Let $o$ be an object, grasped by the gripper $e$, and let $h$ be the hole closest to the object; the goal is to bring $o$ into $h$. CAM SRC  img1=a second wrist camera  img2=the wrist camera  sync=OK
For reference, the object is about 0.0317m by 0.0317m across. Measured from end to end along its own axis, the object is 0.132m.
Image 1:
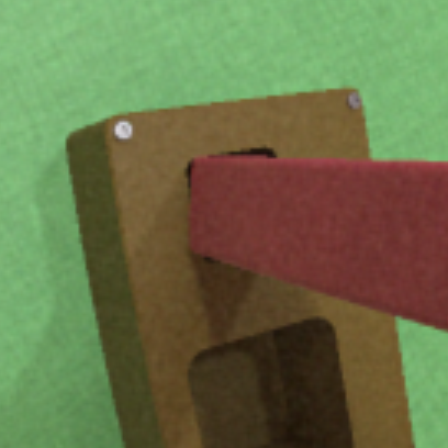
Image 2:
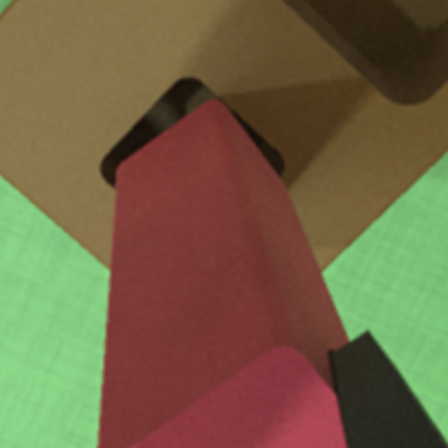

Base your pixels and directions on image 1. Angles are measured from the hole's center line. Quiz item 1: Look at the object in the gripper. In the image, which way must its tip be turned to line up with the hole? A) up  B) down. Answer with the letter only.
B

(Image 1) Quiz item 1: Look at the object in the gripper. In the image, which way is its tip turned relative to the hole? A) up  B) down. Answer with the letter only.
A

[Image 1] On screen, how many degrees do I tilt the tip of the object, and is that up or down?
4.7°, down

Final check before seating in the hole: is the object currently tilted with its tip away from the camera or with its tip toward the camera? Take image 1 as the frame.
It is tilted with its tip 3.8° away from the camera.

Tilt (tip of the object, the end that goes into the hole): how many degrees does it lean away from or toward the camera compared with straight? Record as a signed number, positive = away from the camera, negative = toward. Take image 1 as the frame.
3.8°

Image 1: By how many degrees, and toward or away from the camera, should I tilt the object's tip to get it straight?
3.8 degrees, toward the camera.

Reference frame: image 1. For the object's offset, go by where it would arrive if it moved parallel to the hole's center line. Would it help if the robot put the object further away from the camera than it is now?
Yes

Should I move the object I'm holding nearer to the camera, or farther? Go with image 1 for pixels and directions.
I should move it farther.

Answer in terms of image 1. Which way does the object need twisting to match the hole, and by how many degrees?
Counterclockwise, 11.0°
